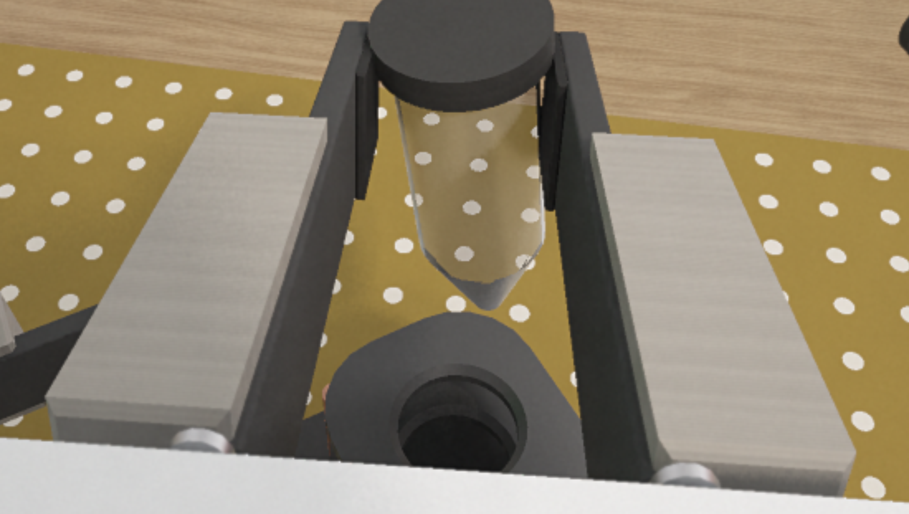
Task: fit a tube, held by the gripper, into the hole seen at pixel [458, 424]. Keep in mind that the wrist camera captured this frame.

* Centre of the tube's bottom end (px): (488, 298)
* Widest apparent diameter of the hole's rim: 121 px
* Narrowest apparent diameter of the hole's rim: 110 px
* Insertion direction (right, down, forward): [0.00, 0.69, 0.72]
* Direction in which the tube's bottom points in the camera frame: [0.12, 0.71, 0.70]
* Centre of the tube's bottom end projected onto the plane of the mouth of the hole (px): (482, 351)
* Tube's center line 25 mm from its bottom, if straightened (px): (496, 220)
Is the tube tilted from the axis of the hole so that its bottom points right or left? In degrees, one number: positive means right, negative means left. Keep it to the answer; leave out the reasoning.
7
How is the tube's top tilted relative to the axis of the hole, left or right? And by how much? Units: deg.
7° left
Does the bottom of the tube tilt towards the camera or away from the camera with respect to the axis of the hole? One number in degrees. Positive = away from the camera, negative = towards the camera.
-1
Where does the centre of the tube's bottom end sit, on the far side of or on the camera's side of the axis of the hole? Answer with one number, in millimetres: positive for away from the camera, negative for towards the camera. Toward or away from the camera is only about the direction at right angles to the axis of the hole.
18
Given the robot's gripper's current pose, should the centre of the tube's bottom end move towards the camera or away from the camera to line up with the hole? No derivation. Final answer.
Towards
